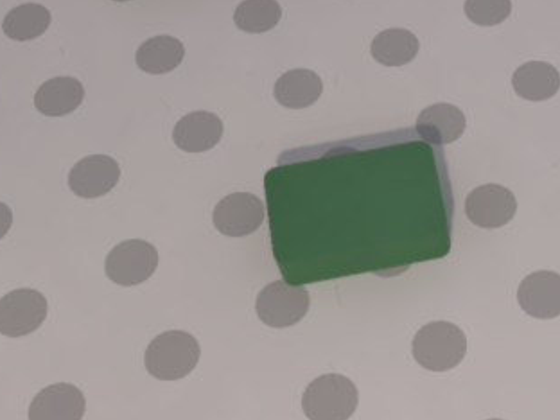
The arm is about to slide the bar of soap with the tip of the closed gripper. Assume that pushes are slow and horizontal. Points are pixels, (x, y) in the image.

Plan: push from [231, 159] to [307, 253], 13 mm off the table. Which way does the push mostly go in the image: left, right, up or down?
down

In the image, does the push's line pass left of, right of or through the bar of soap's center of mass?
Left of it

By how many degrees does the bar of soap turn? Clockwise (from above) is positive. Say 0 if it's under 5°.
-30
